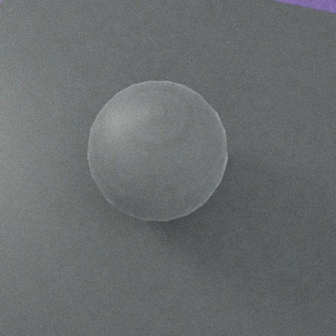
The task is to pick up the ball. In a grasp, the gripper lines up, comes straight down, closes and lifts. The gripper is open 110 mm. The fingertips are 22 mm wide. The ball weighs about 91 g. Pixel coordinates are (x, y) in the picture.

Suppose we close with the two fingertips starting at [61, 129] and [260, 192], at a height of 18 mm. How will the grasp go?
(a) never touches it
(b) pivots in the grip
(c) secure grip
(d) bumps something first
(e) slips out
c
